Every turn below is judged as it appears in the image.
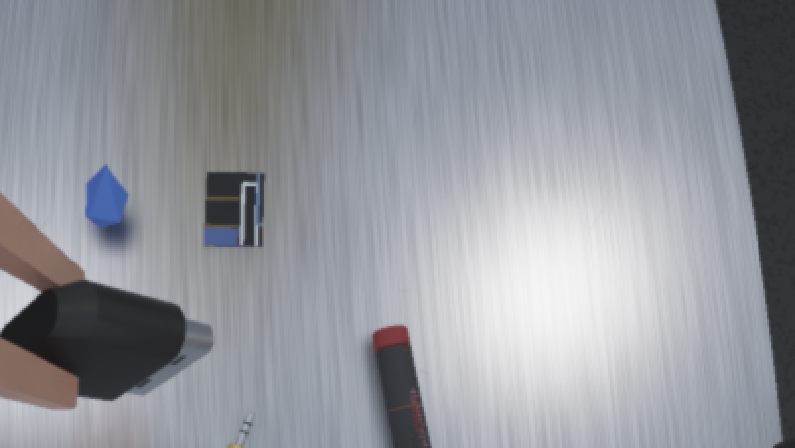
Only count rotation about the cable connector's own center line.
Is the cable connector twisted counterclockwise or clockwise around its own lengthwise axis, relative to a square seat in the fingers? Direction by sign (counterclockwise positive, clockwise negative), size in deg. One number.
18
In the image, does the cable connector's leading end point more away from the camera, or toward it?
away
